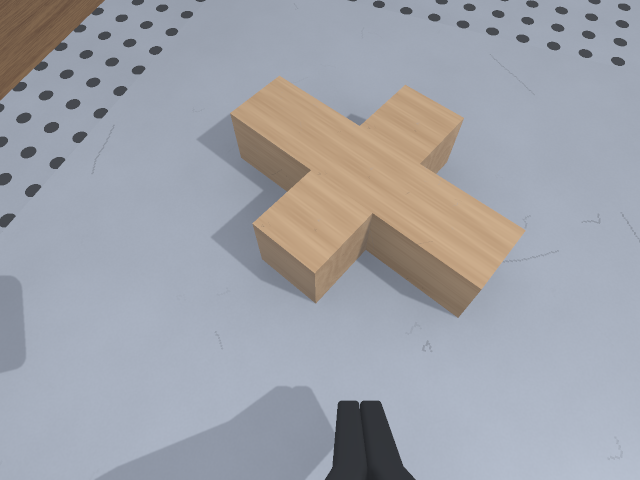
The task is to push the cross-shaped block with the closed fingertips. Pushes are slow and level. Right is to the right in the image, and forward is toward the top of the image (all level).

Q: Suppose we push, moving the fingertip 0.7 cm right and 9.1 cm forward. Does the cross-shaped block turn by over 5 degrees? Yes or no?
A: No

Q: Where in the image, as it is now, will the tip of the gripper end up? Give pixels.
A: (367, 163)

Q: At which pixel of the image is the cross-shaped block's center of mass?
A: (362, 188)
